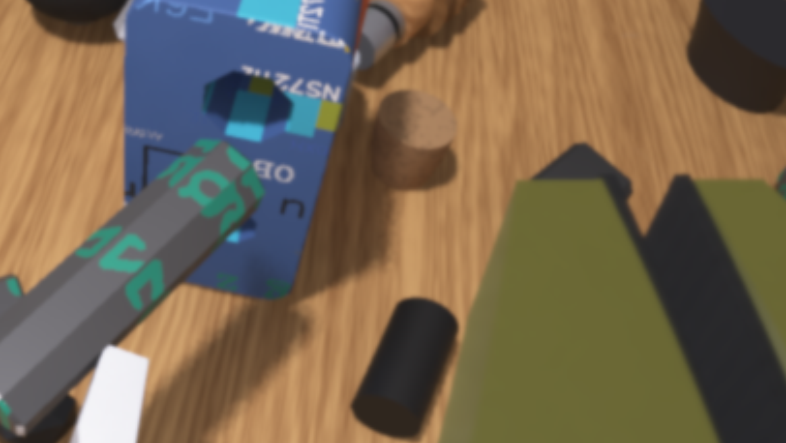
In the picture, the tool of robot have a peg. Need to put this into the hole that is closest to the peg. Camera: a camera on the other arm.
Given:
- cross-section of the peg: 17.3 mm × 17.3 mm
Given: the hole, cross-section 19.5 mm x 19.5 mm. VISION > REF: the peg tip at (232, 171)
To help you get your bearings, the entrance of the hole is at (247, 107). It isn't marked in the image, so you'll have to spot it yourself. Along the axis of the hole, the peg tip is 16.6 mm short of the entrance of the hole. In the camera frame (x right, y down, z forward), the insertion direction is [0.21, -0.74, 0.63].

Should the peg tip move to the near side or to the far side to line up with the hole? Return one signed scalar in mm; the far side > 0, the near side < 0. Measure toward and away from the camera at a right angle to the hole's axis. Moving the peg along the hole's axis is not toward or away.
-2.8

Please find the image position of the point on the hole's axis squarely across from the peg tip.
(232, 162)

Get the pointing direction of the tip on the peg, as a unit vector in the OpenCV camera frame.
[0.64, -0.60, 0.48]

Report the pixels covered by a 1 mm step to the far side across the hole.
3.3

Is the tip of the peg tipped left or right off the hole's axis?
right

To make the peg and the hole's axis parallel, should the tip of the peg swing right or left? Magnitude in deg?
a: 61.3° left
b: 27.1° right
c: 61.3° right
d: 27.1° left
d

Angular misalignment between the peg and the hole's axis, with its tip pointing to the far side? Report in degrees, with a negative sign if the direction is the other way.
-6.5

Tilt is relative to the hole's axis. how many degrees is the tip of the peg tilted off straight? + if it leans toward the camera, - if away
+6.5°

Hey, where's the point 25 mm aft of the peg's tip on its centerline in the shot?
(149, 248)

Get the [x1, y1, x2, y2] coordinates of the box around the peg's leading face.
[202, 140, 262, 202]

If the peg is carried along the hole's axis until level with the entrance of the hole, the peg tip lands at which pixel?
(246, 116)
